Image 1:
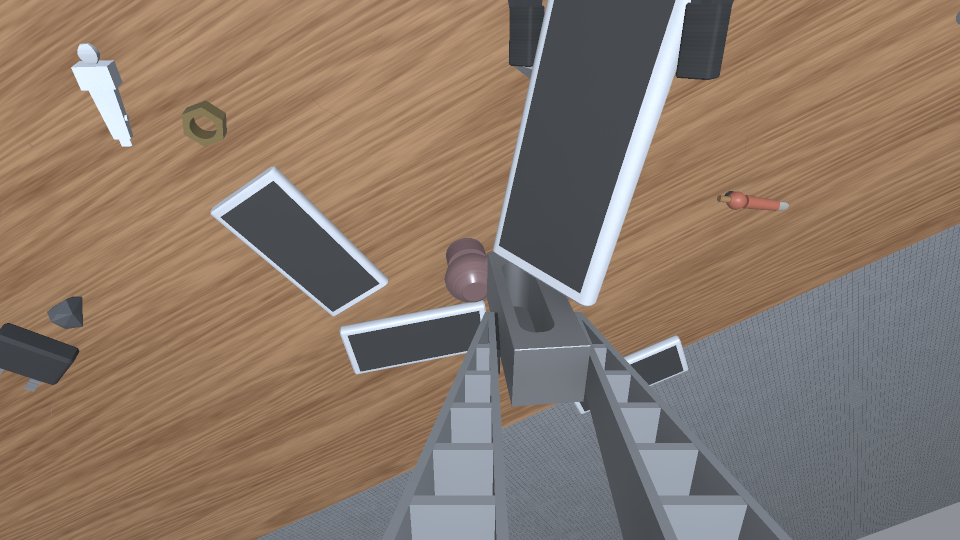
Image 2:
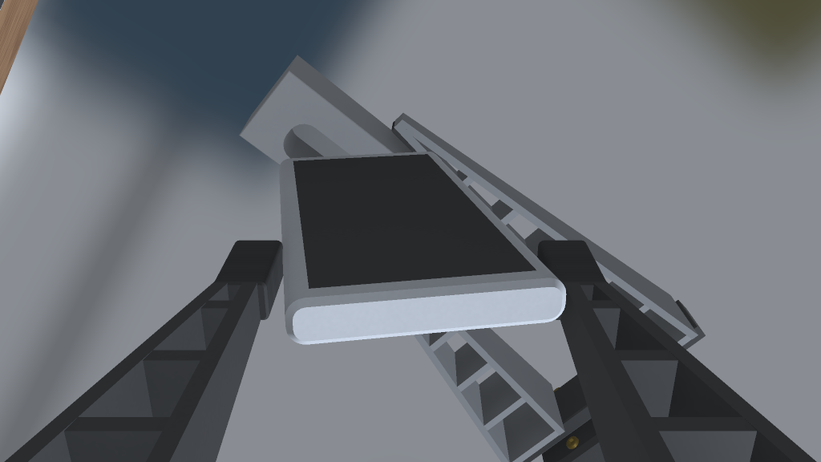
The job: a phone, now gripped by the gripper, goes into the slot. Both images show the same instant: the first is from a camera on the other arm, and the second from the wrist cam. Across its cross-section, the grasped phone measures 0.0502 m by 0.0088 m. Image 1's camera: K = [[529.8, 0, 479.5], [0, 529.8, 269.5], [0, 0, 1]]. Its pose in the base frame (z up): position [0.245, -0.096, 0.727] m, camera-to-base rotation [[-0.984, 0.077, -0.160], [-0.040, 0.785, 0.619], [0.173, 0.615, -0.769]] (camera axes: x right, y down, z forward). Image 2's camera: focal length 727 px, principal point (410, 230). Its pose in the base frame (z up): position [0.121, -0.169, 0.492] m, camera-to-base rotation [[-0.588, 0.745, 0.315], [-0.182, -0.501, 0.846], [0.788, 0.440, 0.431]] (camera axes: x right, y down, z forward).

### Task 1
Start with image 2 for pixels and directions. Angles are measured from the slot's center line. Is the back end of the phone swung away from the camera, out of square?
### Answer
No

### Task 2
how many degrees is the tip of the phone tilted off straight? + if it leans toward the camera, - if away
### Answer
-7°

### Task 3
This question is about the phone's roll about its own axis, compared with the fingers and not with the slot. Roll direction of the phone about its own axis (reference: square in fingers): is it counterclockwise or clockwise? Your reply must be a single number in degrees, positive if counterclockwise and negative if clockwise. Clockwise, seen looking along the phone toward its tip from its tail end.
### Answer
1

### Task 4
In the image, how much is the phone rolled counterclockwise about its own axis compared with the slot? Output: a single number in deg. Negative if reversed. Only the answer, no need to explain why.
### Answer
40

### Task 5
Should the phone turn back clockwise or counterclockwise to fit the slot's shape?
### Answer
clockwise

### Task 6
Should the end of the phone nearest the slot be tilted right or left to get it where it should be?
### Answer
right

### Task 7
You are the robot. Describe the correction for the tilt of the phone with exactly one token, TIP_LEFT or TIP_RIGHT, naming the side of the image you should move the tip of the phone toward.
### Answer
TIP_RIGHT

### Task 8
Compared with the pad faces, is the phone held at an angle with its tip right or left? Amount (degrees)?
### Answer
left, 10 degrees

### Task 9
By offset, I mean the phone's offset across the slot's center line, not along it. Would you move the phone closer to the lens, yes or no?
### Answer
No

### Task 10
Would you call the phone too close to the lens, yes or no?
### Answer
Yes
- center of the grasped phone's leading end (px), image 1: (541, 276)
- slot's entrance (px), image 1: (525, 293)
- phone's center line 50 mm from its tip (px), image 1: (574, 156)
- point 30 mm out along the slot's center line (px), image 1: (529, 223)
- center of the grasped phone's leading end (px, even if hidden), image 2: (360, 167)
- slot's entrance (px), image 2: (356, 183)
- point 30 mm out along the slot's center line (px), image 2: (353, 220)
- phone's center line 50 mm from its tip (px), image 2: (382, 213)
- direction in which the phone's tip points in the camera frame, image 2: [-0.18, -0.31, 0.93]
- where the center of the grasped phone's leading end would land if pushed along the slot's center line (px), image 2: (360, 162)
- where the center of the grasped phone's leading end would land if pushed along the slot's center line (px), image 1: (540, 287)

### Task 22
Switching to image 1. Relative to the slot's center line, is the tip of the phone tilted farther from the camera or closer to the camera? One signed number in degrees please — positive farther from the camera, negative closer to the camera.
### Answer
0

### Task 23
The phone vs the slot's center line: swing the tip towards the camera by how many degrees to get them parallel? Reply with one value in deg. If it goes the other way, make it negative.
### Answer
0

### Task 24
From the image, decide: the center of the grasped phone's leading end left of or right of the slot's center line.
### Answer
right

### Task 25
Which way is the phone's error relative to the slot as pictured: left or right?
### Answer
Right
